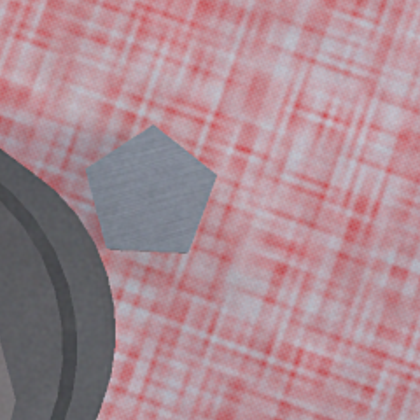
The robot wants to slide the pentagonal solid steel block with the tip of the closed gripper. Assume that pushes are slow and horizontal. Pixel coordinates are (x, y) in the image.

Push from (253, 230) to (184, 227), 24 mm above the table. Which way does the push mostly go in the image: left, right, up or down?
left

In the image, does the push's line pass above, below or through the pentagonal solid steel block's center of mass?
Below it

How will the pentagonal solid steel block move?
It slides, and turns clockwise by about 15° (seen from above).
